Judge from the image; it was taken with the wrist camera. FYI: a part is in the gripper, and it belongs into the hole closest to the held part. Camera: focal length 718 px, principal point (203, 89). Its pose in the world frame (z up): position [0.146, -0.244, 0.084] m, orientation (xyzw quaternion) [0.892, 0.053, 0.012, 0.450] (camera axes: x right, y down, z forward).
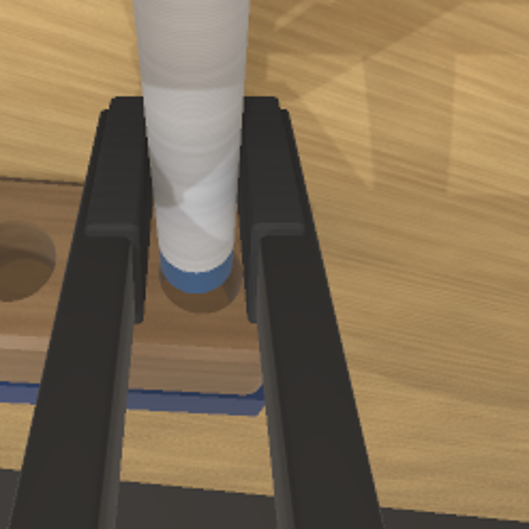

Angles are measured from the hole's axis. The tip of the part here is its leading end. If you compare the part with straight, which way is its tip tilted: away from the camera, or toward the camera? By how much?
Toward the camera, 2 degrees

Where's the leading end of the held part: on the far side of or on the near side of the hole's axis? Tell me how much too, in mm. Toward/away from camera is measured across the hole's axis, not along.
Near side, 3 mm

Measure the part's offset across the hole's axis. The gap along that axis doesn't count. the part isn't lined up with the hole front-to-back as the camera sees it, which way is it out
forward, toward the camera

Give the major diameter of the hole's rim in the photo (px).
85 px

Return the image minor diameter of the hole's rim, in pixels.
80 px

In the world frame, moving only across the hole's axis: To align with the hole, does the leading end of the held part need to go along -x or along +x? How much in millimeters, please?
+x, 2 mm

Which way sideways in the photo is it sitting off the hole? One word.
left

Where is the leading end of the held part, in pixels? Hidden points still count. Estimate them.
(196, 261)

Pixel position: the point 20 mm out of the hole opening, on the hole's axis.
(212, 229)

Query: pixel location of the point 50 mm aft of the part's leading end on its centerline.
(193, 92)

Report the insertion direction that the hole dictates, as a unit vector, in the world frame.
[0.00, -1.00, 0.00]

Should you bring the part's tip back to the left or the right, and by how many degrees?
The left, 7°

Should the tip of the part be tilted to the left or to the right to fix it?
The tip should be tilted to the left.

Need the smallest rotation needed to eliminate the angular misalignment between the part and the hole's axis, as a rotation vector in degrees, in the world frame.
[3, 0, -6]

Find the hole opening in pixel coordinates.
(200, 272)

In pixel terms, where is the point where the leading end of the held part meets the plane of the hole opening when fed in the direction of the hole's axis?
(190, 286)

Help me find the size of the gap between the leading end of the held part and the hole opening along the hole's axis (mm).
12 mm

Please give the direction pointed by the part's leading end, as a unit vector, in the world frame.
[0.11, -0.99, 0.05]

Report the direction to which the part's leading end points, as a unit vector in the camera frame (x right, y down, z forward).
[0.00, 0.64, 0.77]
